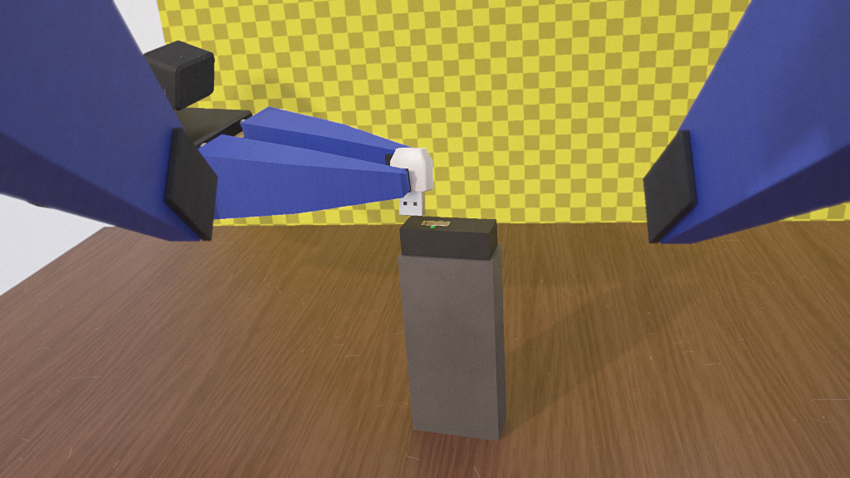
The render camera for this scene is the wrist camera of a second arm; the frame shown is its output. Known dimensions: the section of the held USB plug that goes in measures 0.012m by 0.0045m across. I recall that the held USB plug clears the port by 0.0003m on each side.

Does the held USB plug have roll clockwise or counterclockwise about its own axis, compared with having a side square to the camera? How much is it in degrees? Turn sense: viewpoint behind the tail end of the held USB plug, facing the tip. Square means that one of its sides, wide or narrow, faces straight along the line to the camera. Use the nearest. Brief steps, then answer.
Across its tip, its midline runs from (401, 214) to (424, 215)
Square to the camera, that would run from (399, 215) to (425, 214)
So it's rolled about 24° clockwise
Final answer: clockwise, 24°
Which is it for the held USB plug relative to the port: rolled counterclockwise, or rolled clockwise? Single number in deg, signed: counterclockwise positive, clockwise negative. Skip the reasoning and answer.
-6
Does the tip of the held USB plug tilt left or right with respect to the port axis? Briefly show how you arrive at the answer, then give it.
Tip at (412, 214)
30 mm back along its center line: (411, 151)
If it were straight, that would be at (407, 154)
The difference has a component of 3.6 px right
At about 2.15 px/mm, that's 3.6 / 2.15 = 1.7 mm
Its tail end leans asin(1.7 / 30) = 3° that way, so its tip points left
Final answer: left
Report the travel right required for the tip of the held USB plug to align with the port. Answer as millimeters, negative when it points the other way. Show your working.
Tip at (412, 214), port at (435, 223)
Gap along the axis ≈ 5.7 mm
Pushed straight in, it lands at (413, 226)
Its miss has a component of 22.6 px left
Scale that way ≈ 2.08 px/mm
Offset = 22.6 / 2.08 = 10.9 mm
Final answer: 10.9
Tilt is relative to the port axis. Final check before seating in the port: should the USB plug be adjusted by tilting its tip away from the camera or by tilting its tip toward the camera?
It should be adjusted by tilting its tip 11° away from the camera.
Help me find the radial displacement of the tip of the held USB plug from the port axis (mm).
11.0 mm
